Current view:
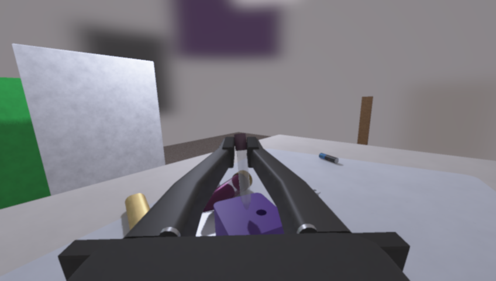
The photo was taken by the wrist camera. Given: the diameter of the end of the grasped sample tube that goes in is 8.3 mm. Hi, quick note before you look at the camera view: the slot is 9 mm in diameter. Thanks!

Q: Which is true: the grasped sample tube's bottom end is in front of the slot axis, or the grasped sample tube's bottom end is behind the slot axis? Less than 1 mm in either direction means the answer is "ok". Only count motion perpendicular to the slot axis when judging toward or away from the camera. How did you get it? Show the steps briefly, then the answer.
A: Leading end at (247, 209), slot at (261, 212)
Gap along the axis ≈ 5.5 mm
Pushed straight in, it lands at (247, 215)
Its miss has a component of 3.1 px toward the viewer
Scale that way ≈ 0.72 px/mm
Offset = 3.1 / 0.72 = 4.3 mm
Final answer: In front
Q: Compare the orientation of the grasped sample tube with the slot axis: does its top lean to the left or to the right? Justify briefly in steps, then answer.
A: Leading end at (247, 209)
50 mm back along its center line: (241, 147)
If it were straight, that would be at (245, 149)
The difference has a component of 5.4 px to the left
At about 1.27 px/mm, that's 5.4 / 1.27 = 4.3 mm
Its top leans asin(4.3 / 50) = 5° that way, so its leading end points to the right
Final answer: Left
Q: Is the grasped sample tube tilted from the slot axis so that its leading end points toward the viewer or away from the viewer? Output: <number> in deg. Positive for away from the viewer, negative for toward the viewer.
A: -17
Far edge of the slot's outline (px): (261, 209)
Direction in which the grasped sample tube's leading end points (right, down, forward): [0.10, 0.99, -0.08]
